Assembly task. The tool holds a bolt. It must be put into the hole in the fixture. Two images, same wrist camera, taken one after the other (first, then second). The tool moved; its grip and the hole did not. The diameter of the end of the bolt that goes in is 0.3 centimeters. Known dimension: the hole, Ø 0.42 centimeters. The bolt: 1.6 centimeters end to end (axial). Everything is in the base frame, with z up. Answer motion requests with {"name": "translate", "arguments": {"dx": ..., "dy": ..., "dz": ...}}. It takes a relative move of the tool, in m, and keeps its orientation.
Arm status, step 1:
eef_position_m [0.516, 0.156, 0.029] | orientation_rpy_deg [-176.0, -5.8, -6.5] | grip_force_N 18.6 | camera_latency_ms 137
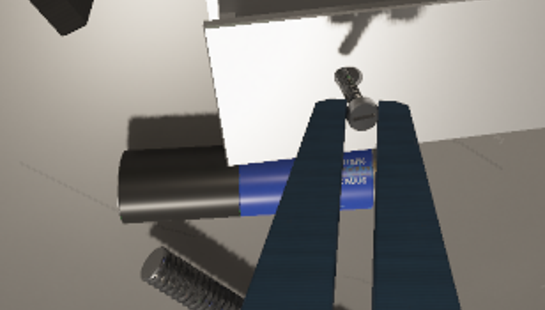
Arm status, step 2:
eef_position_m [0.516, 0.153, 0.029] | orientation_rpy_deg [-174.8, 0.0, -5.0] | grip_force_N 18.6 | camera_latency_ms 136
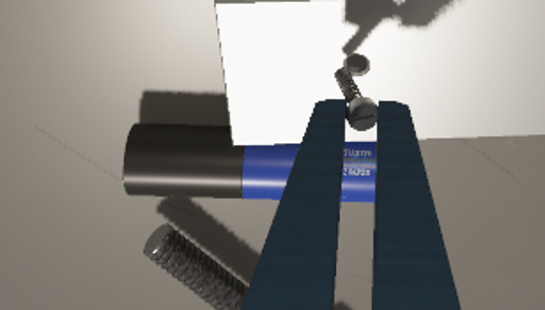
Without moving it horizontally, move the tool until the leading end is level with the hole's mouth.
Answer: {"name": "translate", "arguments": {"dx": 0.000, "dy": 0.000, "dz": -0.004}}
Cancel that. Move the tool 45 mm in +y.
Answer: {"name": "translate", "arguments": {"dx": 0.000, "dy": 0.045, "dz": 0.000}}
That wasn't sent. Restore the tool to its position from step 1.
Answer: {"name": "translate", "arguments": {"dx": 0.000, "dy": 0.003, "dz": 0.000}}
